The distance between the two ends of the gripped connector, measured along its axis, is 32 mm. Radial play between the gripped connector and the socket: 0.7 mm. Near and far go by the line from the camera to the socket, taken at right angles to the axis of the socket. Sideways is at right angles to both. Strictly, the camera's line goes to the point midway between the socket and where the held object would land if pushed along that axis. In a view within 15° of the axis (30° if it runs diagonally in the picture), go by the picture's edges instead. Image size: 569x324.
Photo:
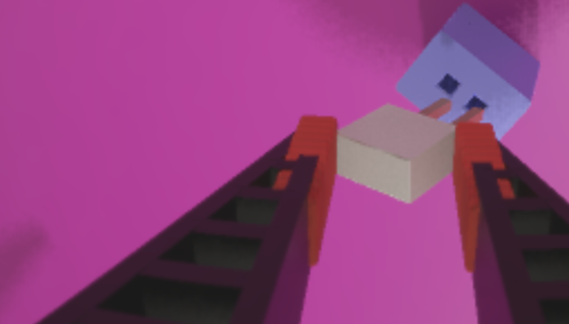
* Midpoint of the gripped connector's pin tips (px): x=462, y=108
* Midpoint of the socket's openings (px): x=462, y=95
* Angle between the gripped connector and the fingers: 35.4°
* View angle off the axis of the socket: 23.8°
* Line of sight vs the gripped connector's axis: 38.2°
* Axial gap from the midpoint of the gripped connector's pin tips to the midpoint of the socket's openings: 9.3 mm
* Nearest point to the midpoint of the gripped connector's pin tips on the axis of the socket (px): x=453, y=111
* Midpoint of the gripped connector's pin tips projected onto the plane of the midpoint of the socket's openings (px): x=470, y=93
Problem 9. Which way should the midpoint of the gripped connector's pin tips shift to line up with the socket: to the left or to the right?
Left
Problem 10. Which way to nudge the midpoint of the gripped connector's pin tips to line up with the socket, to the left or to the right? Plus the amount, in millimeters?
Left, 1.4 mm
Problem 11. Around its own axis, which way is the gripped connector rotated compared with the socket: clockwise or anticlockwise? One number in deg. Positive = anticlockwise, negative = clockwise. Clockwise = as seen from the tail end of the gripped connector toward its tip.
34.1
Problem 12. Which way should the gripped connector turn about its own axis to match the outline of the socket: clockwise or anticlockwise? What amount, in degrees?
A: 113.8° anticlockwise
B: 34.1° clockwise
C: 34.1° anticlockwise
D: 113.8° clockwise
B
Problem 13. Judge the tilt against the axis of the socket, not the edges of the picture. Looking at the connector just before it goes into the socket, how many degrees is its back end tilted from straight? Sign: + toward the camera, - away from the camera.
-9.7°
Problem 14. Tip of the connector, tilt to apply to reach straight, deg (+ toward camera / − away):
-9.7°
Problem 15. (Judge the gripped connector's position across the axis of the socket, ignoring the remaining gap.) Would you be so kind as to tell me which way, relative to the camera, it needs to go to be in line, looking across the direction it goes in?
Away from the camera
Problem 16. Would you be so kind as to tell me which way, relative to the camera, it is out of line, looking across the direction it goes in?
Toward the camera
